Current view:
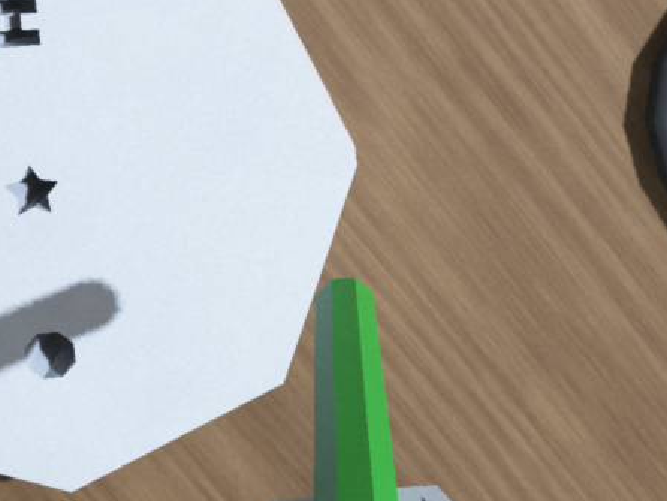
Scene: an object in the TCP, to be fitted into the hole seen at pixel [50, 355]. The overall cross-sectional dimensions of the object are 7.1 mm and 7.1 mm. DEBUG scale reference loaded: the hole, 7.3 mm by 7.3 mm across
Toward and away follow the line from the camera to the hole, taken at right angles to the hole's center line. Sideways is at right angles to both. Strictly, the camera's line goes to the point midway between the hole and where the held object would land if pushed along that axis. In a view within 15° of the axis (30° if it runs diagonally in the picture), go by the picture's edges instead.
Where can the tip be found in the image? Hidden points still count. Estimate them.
[344, 305]

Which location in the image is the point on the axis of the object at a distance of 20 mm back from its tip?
[348, 378]

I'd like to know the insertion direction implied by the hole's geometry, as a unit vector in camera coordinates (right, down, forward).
[-0.12, -0.13, 0.98]

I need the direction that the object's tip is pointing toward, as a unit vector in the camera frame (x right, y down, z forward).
[-0.13, -0.19, 0.97]

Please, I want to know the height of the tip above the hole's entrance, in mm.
42.9 mm

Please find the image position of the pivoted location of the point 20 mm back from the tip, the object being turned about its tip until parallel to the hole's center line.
[347, 367]

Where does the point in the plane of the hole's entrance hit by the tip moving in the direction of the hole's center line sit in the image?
[340, 216]

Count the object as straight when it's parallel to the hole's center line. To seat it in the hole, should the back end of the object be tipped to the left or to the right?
left

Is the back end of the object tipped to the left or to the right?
right

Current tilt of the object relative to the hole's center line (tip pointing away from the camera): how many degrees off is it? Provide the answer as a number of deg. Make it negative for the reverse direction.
-3

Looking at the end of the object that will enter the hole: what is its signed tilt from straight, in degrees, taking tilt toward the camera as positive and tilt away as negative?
3°

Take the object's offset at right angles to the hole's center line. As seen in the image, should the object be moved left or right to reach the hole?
Left

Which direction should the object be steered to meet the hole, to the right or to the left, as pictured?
It should be steered to the left.

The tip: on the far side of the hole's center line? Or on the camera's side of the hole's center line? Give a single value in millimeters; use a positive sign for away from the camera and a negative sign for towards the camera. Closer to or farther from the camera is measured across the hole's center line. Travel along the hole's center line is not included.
-34.7

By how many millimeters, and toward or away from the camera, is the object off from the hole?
34.7 mm toward the camera.
